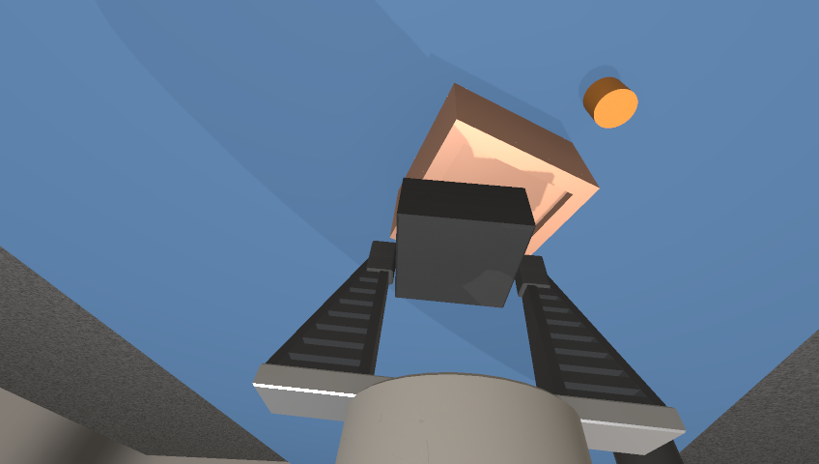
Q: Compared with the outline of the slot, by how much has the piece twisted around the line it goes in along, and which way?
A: Anticlockwise, 21°.
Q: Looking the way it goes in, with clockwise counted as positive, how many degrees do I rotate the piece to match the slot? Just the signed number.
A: +21
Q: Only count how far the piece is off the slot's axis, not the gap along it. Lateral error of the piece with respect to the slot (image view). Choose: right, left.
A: Left
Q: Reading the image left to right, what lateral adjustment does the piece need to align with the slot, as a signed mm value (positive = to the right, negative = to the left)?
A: +13 mm
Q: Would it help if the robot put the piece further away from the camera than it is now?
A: No
